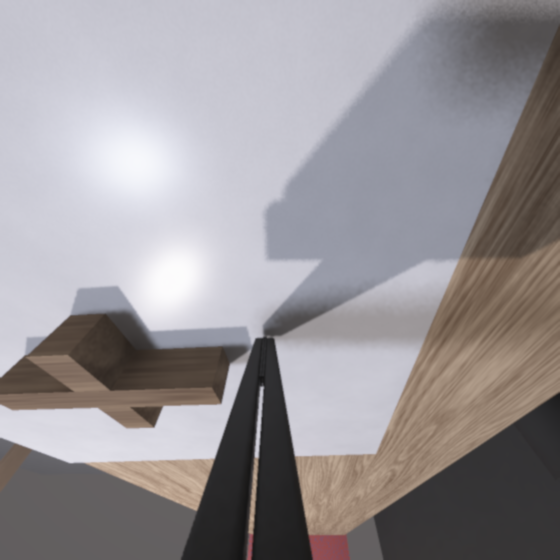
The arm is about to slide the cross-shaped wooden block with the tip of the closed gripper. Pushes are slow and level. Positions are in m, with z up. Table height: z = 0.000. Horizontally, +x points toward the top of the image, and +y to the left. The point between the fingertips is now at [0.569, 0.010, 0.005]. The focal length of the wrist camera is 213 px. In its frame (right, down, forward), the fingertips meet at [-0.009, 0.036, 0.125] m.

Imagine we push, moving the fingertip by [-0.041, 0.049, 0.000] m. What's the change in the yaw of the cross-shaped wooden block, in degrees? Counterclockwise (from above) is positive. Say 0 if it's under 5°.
-16
